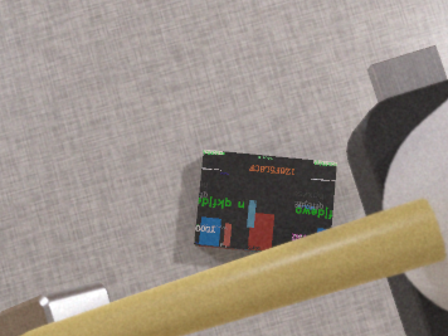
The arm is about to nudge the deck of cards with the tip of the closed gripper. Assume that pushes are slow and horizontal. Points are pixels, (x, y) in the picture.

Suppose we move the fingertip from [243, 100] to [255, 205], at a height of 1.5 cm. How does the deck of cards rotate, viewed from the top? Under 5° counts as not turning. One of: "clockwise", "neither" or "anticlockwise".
anticlockwise
